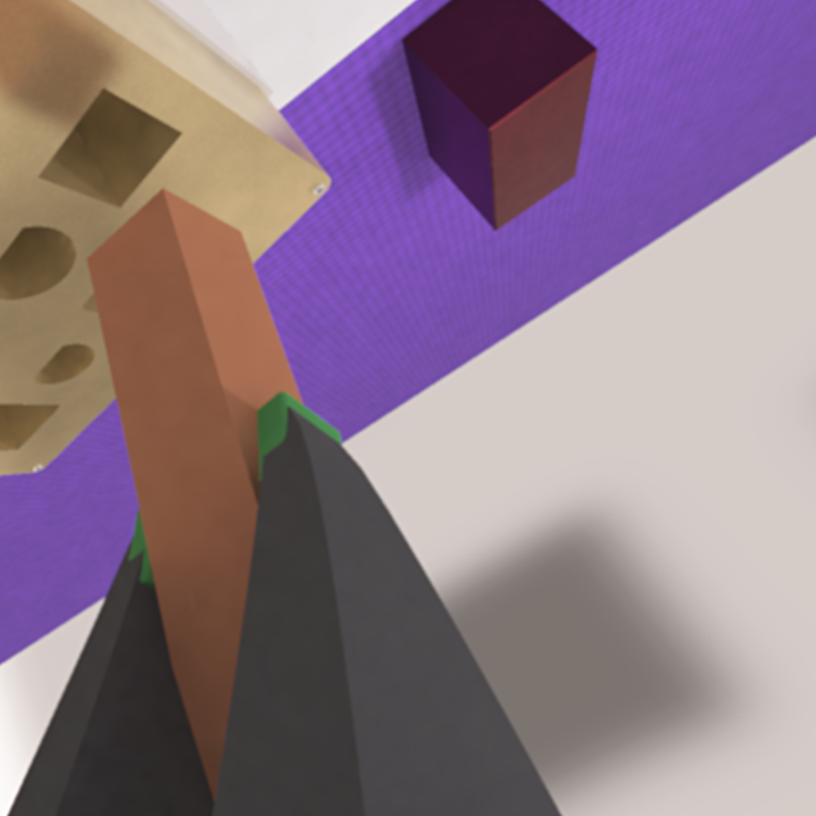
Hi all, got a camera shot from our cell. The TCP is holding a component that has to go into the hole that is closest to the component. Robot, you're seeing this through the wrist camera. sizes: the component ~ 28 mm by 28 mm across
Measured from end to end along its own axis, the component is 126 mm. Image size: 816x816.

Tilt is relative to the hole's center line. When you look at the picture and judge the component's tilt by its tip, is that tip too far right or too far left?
The tip is too far right.
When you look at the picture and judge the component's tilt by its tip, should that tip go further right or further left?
The tip should go further left.
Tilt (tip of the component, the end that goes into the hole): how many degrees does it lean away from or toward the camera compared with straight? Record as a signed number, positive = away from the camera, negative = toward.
3.2°
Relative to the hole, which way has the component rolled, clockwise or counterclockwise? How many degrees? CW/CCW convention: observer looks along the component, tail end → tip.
0.0°
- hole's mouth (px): (112, 154)
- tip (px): (165, 244)
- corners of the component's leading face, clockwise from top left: (86, 258), (162, 187), (241, 231), (167, 290)
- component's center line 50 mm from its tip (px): (216, 422)
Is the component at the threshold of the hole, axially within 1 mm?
no
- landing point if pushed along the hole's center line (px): (113, 154)
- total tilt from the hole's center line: 11.7°
